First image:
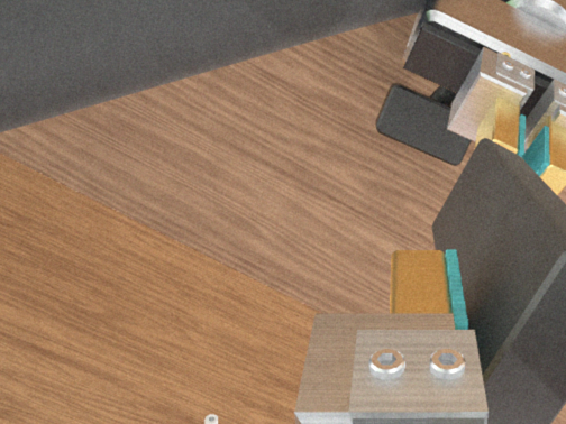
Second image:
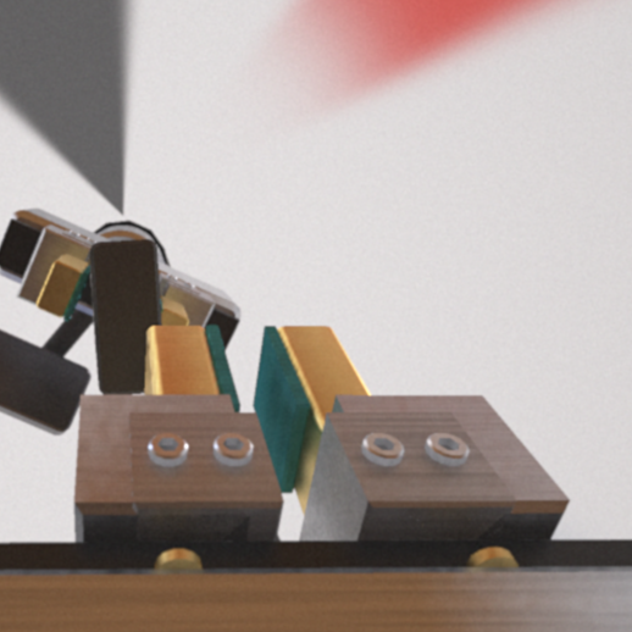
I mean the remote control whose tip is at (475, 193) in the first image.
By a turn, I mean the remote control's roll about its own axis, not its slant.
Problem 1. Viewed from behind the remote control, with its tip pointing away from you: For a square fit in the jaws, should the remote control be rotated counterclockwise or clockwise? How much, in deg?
Counterclockwise, 27.3 deg
